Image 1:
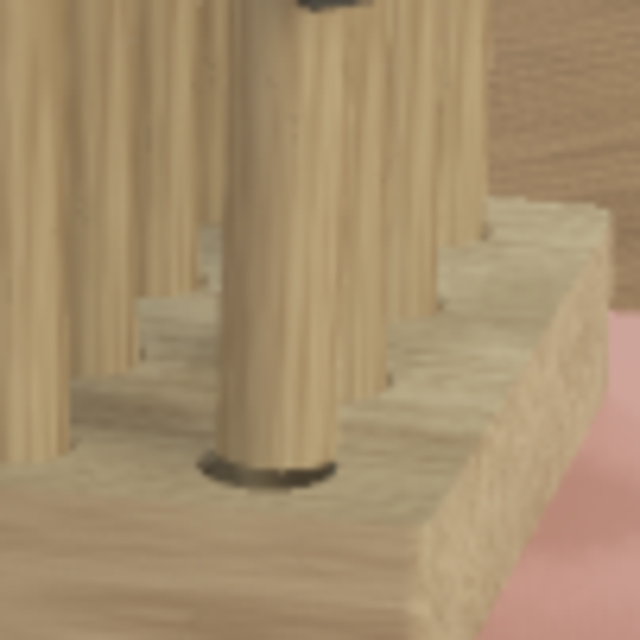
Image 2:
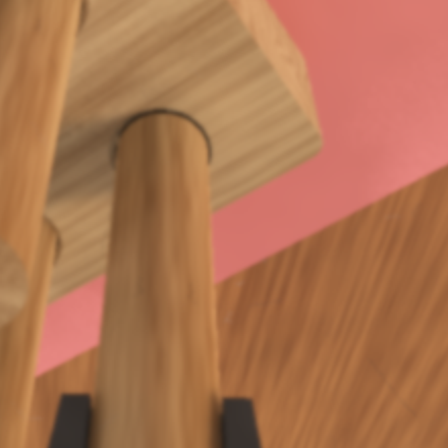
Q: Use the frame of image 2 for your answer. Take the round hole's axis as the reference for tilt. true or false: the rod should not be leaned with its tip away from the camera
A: true

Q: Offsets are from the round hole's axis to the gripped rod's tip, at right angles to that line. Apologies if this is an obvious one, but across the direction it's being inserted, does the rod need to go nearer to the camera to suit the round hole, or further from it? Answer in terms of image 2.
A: further
